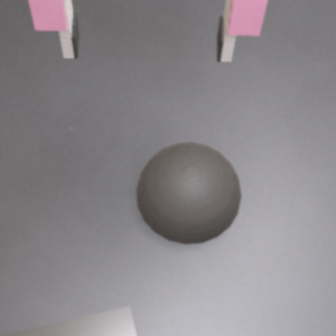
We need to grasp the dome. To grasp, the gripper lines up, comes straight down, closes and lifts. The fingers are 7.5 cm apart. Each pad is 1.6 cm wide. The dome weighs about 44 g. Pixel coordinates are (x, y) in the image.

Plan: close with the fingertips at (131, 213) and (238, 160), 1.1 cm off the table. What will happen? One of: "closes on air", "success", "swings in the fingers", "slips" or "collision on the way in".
success
